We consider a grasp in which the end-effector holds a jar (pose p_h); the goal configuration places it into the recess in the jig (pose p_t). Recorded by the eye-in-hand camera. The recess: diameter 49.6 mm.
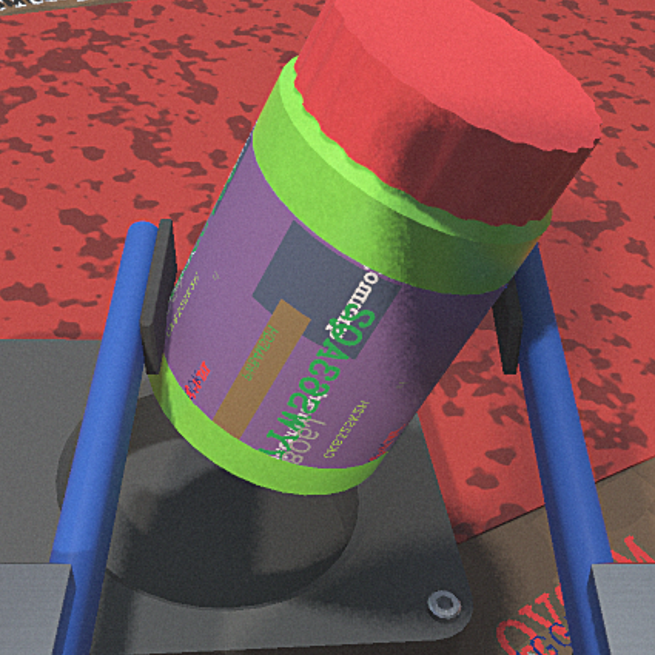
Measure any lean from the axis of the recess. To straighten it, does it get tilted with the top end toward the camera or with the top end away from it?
Top toward

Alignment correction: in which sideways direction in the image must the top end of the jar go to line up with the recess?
Left

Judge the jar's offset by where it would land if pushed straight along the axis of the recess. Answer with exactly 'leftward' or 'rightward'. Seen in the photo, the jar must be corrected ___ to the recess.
leftward

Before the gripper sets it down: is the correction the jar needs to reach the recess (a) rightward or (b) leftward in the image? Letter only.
b
